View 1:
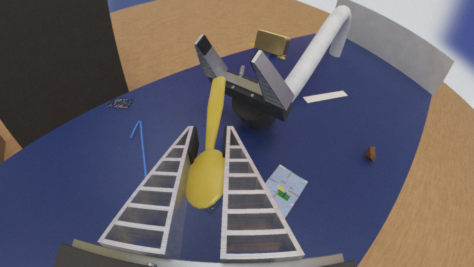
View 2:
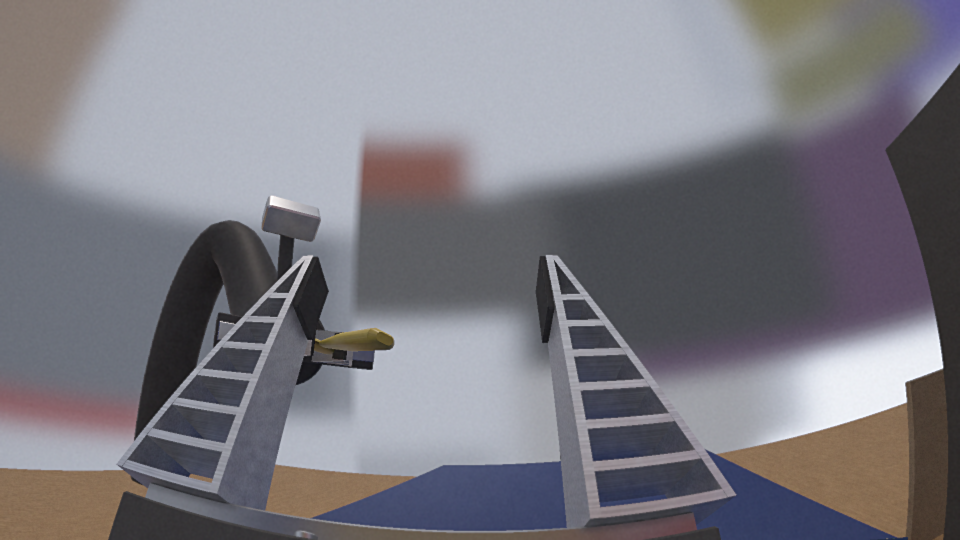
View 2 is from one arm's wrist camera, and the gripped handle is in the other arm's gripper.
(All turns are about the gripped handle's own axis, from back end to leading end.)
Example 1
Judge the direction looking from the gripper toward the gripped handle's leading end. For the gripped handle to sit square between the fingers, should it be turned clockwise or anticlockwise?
Clockwise
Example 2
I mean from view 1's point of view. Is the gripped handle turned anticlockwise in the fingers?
Yes
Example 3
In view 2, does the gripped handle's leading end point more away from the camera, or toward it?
Toward
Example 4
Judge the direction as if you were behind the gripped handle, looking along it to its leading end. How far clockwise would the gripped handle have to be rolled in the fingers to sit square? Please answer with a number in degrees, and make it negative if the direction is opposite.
18
